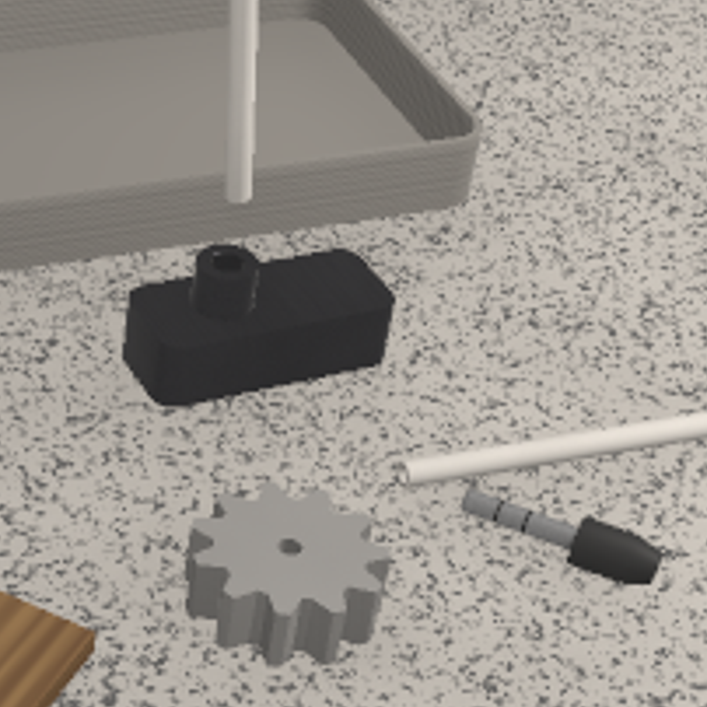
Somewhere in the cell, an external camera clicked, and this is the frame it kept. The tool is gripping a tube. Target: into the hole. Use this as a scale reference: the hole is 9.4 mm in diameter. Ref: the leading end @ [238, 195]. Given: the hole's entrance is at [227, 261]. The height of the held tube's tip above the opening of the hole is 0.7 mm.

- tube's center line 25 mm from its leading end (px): [240, 124]
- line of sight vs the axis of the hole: 56.2 degrees
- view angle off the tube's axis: 52.1 degrees
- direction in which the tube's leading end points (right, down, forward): [0.07, 0.72, 0.69]
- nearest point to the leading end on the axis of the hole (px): [227, 259]
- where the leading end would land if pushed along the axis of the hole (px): [238, 197]
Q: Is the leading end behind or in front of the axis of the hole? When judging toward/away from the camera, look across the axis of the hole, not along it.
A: behind
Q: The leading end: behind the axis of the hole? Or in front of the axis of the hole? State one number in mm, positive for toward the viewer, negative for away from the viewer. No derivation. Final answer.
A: -33
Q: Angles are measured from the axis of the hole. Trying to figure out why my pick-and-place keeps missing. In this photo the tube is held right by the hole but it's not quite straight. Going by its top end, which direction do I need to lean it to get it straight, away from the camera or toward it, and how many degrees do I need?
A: Away from the camera, 6.0°
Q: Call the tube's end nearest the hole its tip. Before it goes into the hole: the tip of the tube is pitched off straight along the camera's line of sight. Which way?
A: Away from the lens
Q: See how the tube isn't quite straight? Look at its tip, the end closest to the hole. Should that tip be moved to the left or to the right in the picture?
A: Left
